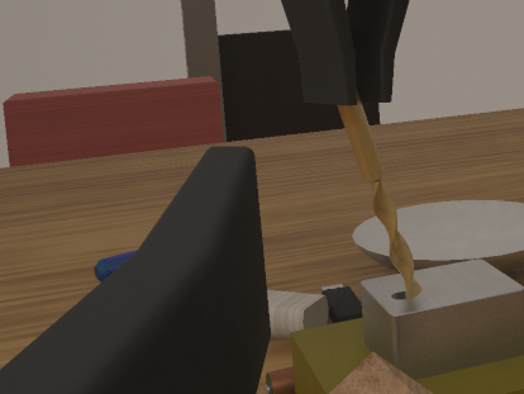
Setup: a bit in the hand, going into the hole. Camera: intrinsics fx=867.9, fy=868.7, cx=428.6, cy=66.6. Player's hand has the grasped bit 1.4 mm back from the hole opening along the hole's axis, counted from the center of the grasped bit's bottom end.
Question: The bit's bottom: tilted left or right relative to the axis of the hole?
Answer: right
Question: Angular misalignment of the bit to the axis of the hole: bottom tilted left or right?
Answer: right
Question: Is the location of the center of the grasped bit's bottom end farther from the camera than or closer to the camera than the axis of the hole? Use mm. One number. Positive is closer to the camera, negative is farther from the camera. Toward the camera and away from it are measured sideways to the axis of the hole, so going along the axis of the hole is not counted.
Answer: 3.6
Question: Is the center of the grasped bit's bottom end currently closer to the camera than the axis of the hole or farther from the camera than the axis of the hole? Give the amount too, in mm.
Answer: closer, 3.6 mm
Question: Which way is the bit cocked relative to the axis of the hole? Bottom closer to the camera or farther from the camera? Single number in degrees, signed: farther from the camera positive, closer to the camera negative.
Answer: 12.0
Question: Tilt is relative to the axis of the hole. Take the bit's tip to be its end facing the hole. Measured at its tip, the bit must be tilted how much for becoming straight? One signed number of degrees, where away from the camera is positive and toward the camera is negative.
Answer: -12.0°
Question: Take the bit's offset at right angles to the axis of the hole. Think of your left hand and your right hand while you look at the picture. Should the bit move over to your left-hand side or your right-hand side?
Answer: It should move over to the left-hand side.
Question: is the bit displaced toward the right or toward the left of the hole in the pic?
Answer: toward the right
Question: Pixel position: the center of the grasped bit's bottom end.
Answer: [414, 294]
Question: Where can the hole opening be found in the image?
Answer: [402, 295]
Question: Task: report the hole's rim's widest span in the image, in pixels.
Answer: 23 px
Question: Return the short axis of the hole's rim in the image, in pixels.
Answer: 8 px
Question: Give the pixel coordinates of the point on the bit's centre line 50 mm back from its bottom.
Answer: [373, 173]
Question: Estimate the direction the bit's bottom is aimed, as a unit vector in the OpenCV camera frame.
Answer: [0.28, 0.91, 0.30]
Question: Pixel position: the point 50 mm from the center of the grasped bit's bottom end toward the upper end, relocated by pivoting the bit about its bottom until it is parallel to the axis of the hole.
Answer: [404, 158]
